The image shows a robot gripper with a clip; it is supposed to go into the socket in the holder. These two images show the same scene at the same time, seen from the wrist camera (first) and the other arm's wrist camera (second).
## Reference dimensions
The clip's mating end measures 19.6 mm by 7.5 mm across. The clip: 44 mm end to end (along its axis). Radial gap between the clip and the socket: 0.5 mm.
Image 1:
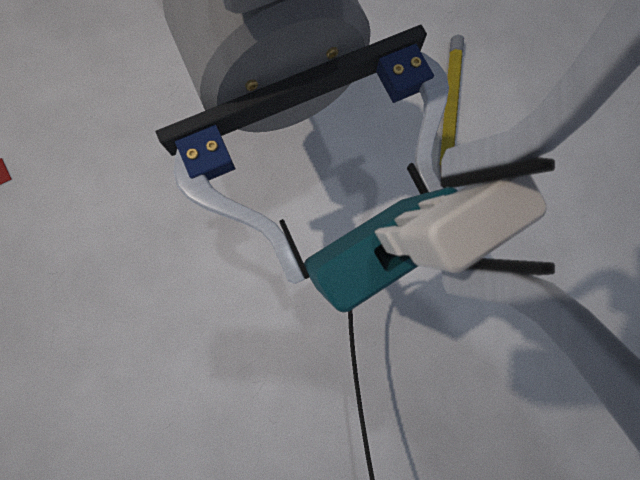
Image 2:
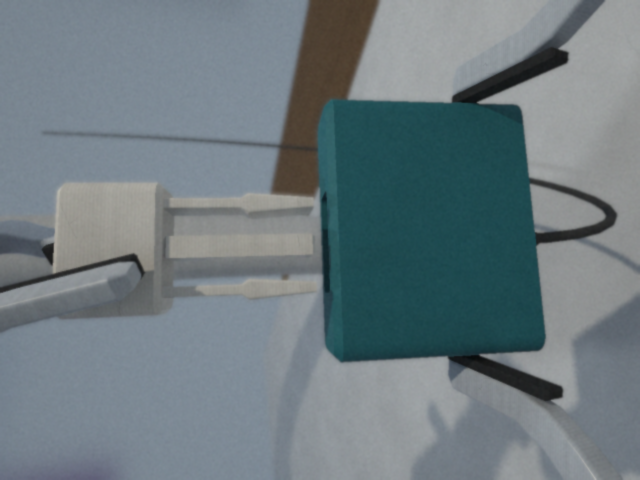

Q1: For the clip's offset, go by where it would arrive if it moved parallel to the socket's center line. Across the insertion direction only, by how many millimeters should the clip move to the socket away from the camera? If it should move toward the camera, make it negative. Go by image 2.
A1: +5.4 mm

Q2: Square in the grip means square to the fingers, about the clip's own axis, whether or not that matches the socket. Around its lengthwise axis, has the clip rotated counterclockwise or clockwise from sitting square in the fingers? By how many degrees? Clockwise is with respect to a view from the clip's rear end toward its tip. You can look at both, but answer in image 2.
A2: counterclockwise, 31.2°

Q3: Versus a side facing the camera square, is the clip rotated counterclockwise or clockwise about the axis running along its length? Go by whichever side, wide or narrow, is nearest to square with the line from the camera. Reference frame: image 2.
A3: counterclockwise
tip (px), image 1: (405, 226)
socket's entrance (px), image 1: (407, 243)
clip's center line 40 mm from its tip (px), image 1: (479, 221)
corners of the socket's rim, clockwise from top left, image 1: (372, 249), (427, 214), (441, 237), (386, 273)
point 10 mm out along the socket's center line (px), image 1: (420, 244)
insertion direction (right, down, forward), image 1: [-0.14, -0.01, 0.99]
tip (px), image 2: (313, 246)
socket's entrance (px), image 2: (325, 242)
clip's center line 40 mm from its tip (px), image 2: (91, 251)
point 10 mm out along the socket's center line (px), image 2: (277, 243)
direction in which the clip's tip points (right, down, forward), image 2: [0.99, -0.02, 0.13]
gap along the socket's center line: 3.1 mm
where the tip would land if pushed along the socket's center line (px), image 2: (329, 245)
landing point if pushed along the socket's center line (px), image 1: (401, 226)
